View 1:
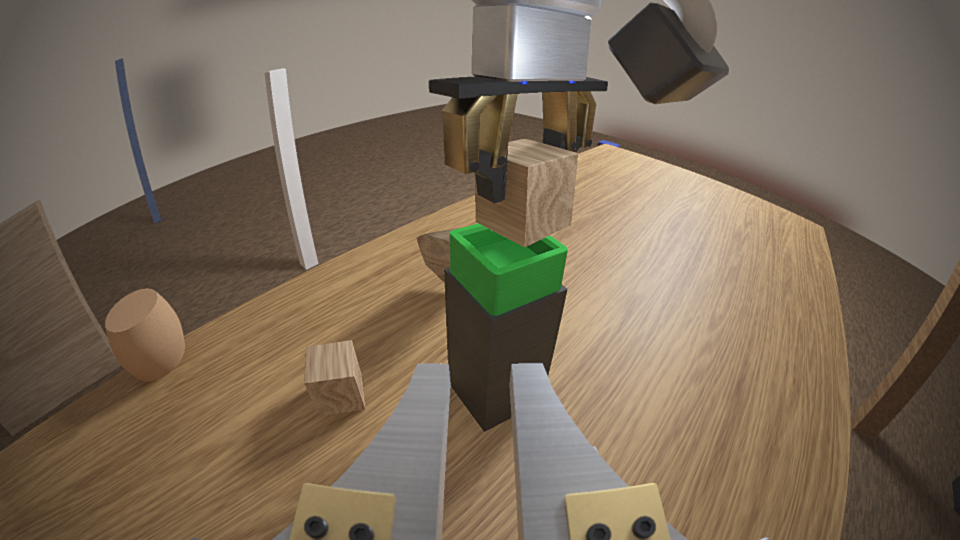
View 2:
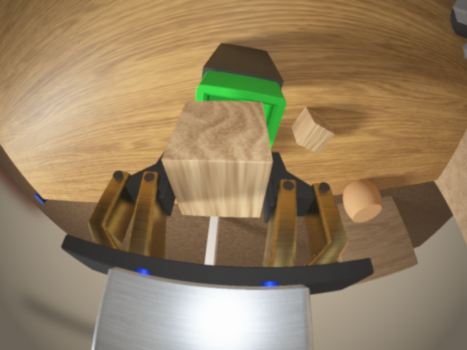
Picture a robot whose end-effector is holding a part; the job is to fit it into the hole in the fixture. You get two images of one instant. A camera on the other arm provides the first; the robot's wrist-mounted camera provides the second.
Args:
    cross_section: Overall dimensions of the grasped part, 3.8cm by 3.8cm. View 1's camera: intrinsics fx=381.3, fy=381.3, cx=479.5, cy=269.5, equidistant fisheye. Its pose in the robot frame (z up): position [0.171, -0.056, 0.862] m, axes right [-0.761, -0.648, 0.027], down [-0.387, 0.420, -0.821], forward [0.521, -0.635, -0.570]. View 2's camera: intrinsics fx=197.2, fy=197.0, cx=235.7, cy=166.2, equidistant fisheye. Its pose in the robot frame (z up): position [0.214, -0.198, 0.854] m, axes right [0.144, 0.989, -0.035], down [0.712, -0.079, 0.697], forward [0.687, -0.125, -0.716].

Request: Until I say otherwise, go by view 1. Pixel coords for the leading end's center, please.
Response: [523, 223]
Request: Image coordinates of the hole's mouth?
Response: [507, 239]
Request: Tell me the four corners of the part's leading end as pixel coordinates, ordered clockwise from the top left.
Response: [475, 222], [522, 204], [571, 225], [524, 247]
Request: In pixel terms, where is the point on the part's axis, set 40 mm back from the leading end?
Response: [526, 154]
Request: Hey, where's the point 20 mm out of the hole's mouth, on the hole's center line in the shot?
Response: [510, 208]
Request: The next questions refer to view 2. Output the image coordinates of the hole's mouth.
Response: [235, 129]
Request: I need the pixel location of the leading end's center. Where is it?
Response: [224, 131]
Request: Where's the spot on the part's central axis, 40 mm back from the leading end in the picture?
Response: [218, 190]
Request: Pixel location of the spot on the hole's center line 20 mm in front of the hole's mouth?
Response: [234, 149]
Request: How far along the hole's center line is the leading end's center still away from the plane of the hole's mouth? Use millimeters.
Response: 11 mm
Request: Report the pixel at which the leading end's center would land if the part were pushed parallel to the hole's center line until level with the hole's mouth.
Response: [226, 120]
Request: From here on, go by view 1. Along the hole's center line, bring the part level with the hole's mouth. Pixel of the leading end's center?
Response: [521, 240]
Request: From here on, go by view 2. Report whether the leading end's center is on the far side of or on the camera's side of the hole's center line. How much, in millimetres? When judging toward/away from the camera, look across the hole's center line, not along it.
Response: camera's side, 5 mm
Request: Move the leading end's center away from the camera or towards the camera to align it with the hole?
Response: away
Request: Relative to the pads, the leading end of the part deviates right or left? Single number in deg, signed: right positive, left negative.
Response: -1.1
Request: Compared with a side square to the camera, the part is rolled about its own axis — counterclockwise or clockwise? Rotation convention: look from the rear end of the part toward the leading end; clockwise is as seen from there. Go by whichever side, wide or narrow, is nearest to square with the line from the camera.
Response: counterclockwise
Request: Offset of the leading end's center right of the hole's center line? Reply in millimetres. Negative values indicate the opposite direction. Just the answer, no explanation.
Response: -6
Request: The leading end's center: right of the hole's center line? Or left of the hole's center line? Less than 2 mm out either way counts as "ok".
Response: left
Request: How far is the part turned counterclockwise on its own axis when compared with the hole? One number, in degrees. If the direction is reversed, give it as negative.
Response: 8.5
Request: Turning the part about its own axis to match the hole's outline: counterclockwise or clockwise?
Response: clockwise
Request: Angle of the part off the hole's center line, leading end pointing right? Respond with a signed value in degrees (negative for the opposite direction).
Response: -1.2
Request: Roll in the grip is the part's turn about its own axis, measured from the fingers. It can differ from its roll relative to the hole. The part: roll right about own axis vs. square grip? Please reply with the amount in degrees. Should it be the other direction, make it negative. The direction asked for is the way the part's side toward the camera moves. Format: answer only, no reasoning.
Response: -1.5
